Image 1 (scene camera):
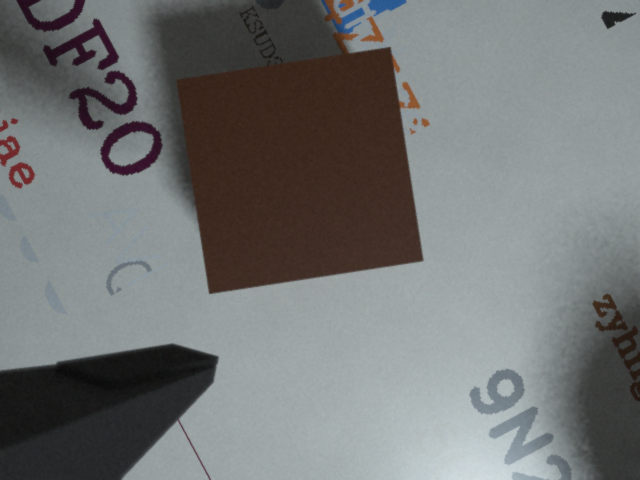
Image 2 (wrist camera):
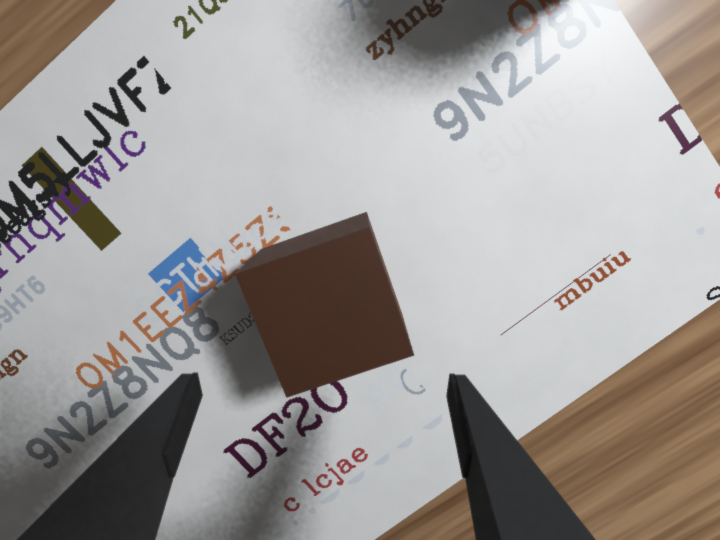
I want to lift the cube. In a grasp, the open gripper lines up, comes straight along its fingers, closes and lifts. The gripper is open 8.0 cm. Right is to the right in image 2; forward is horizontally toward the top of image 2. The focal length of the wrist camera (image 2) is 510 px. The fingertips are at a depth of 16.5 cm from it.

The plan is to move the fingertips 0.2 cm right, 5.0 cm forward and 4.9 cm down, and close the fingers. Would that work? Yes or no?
No

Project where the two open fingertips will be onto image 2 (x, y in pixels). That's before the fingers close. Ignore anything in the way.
(234, 211) and (436, 213)

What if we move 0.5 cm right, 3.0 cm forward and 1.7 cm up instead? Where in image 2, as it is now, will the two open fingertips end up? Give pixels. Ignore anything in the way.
(191, 309) and (479, 310)

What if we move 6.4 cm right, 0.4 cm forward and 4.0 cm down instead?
(390, 331) and (590, 331)

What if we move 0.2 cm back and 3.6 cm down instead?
(228, 347) and (431, 348)

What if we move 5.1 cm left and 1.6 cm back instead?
(50, 428) and (292, 429)
